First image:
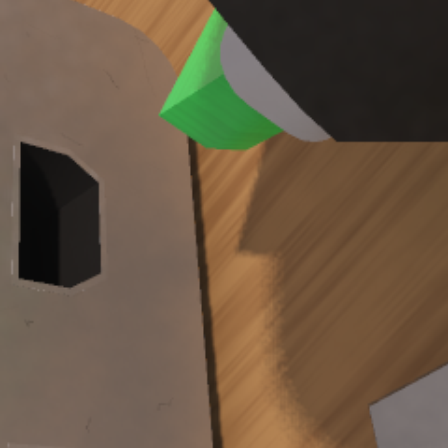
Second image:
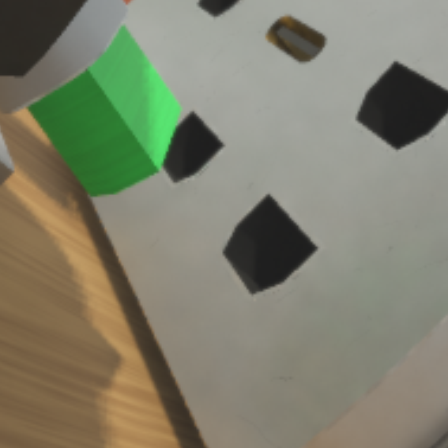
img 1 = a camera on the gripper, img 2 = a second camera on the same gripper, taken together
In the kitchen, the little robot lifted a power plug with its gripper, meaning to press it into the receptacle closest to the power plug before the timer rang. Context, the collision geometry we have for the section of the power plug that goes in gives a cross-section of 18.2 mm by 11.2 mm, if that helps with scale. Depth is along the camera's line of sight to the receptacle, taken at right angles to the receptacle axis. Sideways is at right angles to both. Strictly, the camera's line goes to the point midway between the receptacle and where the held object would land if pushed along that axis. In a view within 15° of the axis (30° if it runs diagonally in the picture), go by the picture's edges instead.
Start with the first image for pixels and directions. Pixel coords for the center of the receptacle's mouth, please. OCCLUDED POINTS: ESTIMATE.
[60, 217]

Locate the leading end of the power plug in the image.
[226, 82]

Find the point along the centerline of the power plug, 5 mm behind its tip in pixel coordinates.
[249, 68]

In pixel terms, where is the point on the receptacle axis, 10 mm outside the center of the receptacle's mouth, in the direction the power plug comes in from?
[108, 185]

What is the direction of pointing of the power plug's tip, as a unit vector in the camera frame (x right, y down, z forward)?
[-0.63, 0.35, 0.70]

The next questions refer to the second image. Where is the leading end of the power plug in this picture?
[137, 157]

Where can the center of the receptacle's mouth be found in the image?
[264, 246]

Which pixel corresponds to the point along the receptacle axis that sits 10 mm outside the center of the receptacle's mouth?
[226, 210]

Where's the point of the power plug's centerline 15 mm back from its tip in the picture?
[73, 66]

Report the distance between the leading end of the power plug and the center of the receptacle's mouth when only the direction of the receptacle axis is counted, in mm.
30 mm

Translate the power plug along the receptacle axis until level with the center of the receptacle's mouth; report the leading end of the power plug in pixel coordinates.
[264, 274]

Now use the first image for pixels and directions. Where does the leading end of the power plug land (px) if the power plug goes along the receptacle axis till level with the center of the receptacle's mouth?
[77, 186]

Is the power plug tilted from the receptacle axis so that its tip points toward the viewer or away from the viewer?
Away

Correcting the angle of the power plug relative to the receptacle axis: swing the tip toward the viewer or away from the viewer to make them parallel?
Toward

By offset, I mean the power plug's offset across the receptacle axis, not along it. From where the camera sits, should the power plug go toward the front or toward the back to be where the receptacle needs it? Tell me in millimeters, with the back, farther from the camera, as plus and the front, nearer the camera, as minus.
-5 mm

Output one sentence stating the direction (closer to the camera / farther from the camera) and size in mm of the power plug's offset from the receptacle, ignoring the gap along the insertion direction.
The power plug is 5 mm farther from the camera.

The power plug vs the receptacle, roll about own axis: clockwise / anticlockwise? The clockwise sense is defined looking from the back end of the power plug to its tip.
Clockwise

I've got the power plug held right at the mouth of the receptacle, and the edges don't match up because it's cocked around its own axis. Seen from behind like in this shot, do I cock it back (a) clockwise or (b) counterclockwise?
b
